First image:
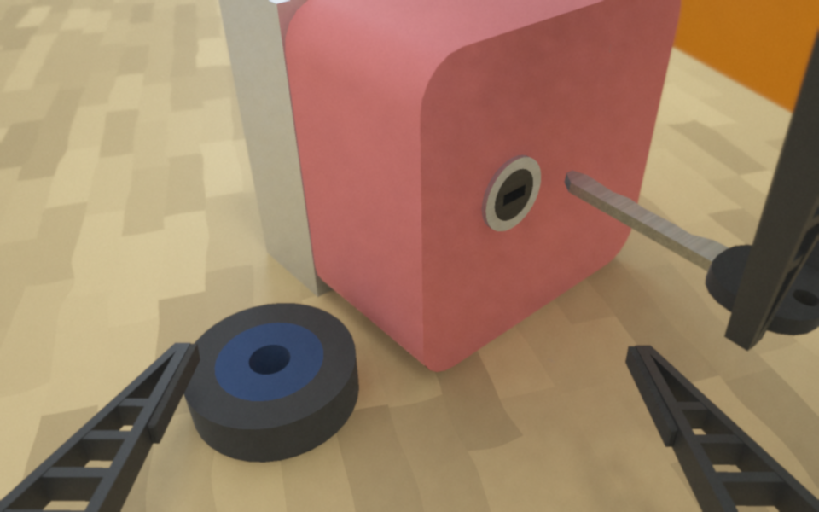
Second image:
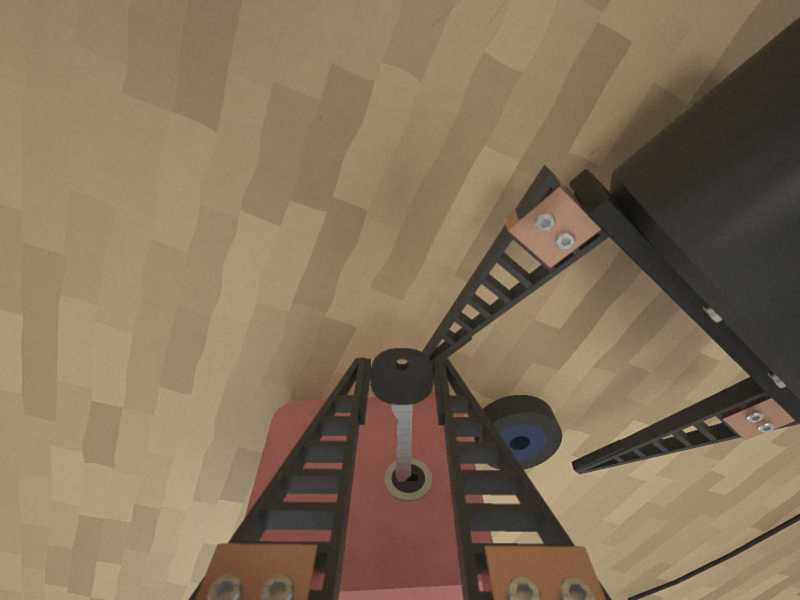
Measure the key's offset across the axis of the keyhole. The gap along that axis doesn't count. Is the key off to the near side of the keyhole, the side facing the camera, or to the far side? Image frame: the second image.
near
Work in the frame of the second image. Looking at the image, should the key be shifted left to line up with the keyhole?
No
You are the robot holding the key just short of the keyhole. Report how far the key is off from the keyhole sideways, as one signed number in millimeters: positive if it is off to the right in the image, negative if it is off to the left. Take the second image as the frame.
-2.5 mm
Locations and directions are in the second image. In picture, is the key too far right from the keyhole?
No
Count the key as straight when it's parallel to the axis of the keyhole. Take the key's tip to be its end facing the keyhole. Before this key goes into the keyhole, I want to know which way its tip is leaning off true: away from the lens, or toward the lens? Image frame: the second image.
Toward the lens
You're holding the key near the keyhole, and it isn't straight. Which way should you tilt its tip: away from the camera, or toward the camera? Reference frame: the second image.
away
